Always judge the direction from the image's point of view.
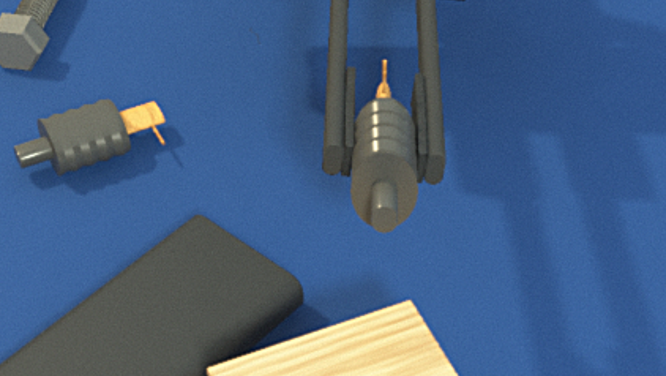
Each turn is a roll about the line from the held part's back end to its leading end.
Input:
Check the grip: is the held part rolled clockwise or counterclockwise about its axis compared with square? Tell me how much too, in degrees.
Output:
counterclockwise, 6°
